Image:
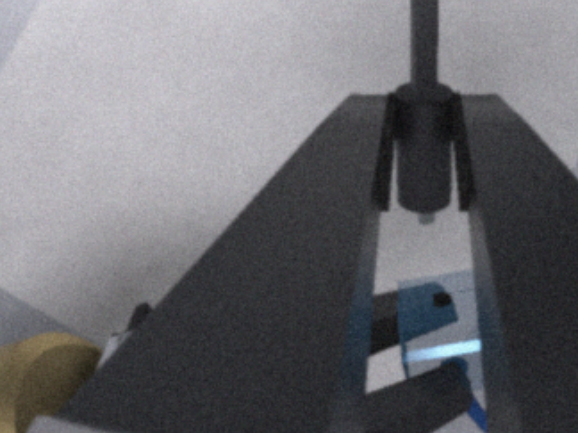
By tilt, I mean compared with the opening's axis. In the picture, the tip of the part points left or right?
left

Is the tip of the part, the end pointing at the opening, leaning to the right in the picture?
No

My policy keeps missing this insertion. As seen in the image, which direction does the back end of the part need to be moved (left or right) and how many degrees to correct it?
Left, 8 degrees

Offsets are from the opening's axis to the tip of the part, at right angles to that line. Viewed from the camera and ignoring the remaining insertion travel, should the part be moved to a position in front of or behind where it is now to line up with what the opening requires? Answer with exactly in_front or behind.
behind
